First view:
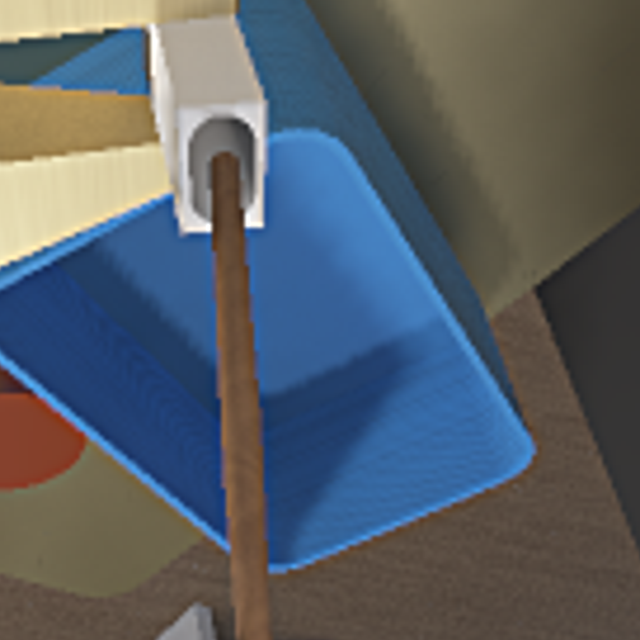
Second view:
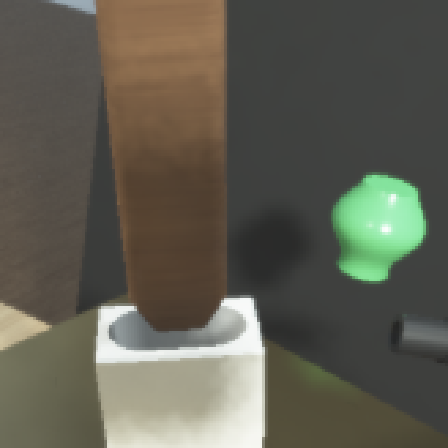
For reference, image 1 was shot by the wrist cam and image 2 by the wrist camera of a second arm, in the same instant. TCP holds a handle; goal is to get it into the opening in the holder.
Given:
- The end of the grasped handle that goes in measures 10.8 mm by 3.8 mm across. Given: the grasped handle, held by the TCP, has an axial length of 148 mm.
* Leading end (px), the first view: (224, 173)
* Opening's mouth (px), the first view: (222, 171)
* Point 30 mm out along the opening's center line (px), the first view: (260, 303)
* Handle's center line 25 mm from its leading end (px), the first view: (231, 283)
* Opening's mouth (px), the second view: (177, 326)
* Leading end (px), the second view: (179, 324)
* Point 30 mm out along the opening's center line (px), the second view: (159, 50)
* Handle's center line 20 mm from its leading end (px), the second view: (169, 163)
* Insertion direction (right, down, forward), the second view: [0.05, 0.81, 0.58]
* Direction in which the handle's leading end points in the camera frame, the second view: [0.05, 0.74, 0.67]
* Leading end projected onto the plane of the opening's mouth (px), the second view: (179, 325)
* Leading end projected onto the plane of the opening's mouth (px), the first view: (224, 172)

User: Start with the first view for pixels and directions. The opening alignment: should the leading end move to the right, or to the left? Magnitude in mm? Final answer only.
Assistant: 0 mm

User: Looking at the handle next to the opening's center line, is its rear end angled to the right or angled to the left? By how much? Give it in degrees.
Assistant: 6 degrees left

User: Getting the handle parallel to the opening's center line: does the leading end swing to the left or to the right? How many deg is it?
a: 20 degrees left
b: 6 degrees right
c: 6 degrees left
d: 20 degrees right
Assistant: c
